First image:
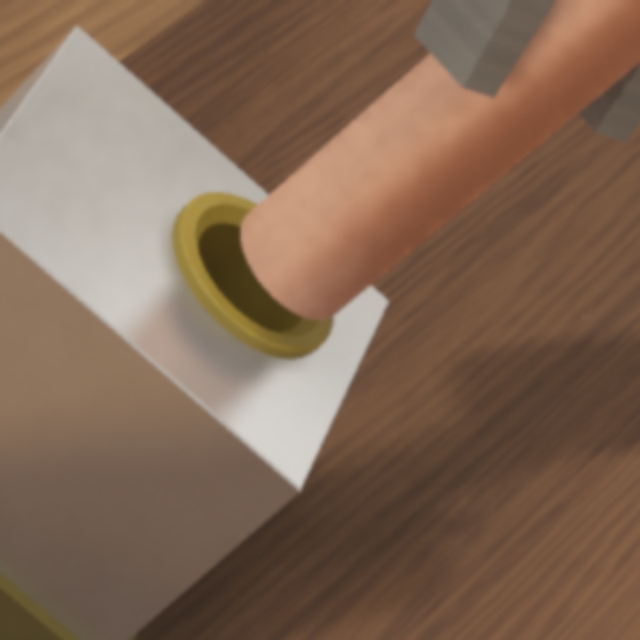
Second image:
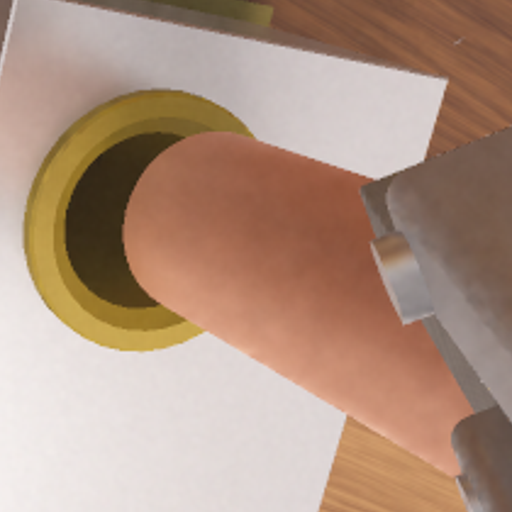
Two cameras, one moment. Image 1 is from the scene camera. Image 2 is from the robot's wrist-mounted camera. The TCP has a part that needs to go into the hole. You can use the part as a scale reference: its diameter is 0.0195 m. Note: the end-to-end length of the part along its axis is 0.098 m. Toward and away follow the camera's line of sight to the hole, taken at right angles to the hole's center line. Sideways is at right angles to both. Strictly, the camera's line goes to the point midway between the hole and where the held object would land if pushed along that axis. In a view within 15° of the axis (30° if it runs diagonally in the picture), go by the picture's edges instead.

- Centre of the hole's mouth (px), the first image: (259, 269)
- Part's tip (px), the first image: (292, 264)
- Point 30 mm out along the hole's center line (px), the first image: (388, 147)
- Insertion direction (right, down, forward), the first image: [-0.59, 0.52, 0.61]
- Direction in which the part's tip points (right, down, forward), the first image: [-0.62, 0.50, 0.61]
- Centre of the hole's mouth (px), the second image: (156, 226)
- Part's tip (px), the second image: (209, 223)
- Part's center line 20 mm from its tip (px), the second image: (306, 268)
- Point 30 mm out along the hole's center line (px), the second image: (291, 306)
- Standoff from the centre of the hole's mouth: 6.2 mm
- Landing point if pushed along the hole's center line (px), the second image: (183, 209)
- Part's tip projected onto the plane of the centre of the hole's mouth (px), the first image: (266, 288)
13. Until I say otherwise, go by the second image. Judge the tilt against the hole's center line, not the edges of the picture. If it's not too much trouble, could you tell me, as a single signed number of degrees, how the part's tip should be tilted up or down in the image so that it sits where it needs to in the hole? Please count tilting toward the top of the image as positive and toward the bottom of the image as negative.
+2°
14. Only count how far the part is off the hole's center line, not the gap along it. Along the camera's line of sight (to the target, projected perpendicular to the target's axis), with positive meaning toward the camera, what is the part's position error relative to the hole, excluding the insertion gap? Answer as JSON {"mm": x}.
{"mm": -1.9}
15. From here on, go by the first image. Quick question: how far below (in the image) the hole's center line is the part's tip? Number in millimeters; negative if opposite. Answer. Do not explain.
2.7
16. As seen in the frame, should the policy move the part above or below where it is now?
Above
